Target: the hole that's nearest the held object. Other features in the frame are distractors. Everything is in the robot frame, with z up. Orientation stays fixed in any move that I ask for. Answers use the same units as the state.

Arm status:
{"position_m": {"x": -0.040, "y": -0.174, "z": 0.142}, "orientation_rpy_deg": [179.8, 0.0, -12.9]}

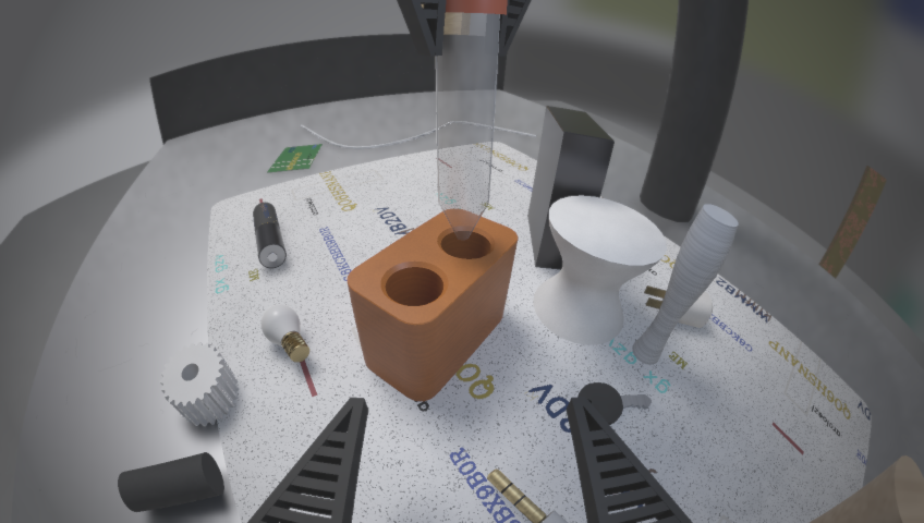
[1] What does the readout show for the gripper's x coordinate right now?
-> -0.040 m
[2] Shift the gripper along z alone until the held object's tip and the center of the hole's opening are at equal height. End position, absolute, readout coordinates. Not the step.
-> {"x": -0.040, "y": -0.174, "z": 0.141}
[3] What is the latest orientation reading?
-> [179.8, 0.0, -12.9]
